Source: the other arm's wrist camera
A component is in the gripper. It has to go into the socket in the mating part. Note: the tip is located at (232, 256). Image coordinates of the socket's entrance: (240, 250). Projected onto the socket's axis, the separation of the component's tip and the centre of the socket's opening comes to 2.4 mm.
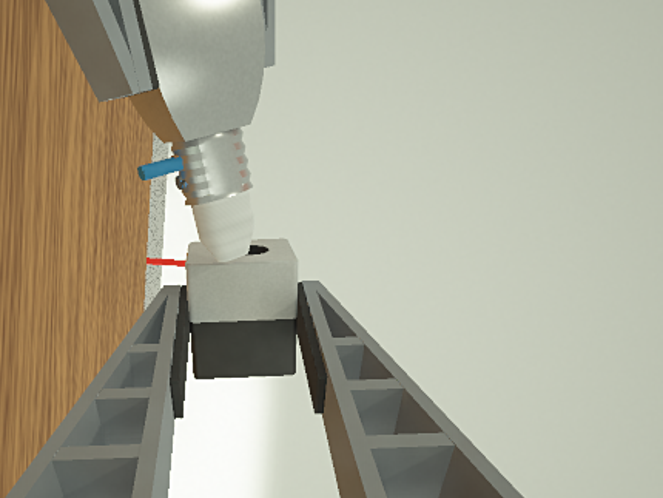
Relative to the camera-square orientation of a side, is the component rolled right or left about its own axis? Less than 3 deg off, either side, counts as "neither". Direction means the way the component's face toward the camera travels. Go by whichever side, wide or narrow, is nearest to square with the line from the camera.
right
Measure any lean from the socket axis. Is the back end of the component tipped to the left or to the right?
left
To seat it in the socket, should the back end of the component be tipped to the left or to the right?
right
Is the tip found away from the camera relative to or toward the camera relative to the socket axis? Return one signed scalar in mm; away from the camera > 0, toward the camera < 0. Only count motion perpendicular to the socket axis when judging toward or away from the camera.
-13.4
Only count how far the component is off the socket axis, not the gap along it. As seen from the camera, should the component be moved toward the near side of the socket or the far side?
far
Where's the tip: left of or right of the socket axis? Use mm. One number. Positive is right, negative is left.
-1.8
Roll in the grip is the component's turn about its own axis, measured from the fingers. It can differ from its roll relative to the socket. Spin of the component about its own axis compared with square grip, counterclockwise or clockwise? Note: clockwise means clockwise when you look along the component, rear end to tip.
clockwise
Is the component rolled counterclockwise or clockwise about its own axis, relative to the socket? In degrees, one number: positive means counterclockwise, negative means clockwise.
28
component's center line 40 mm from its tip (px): (190, 61)
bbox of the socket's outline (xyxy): [212, 245, 267, 255]
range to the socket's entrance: 13.4 cm
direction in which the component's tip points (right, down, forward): [0.20, 0.88, 0.43]
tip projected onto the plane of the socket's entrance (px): (233, 266)
